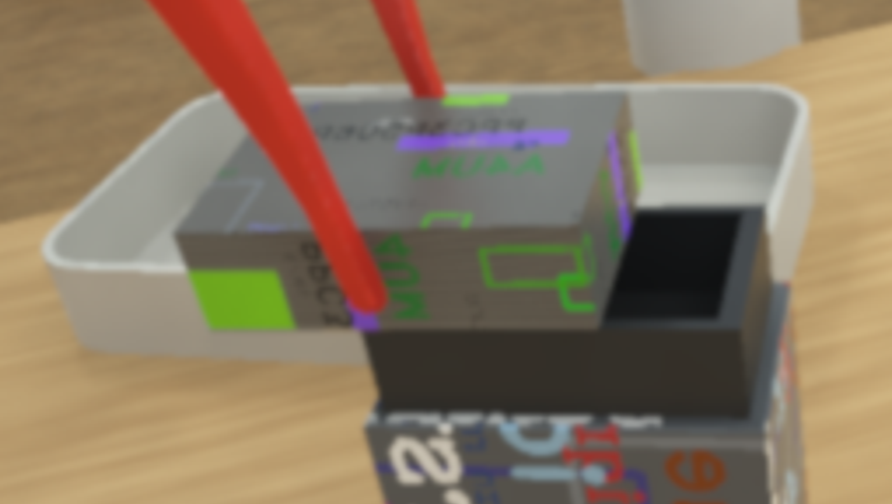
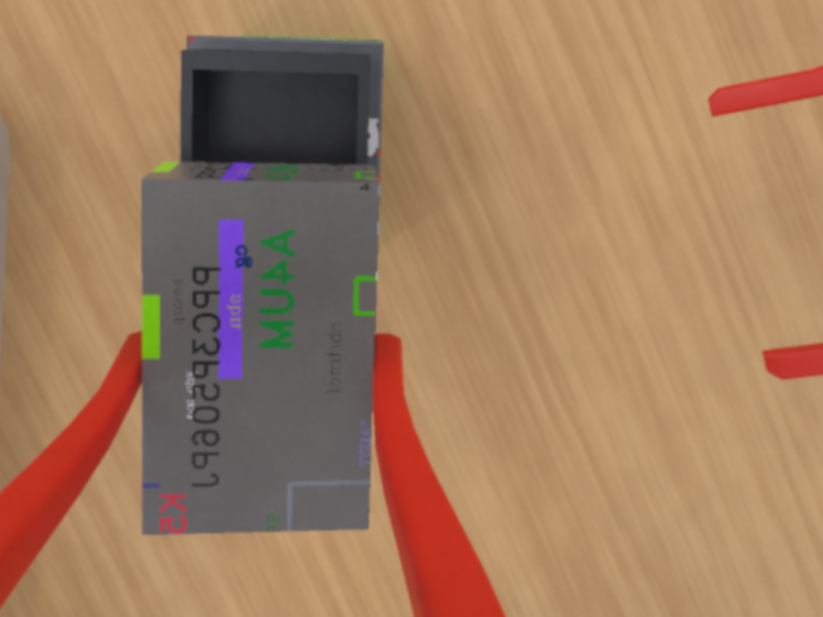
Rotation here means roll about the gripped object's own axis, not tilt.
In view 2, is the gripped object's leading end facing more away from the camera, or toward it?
away
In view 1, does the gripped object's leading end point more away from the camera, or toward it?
away
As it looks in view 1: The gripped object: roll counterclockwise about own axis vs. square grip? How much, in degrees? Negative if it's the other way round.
0.0
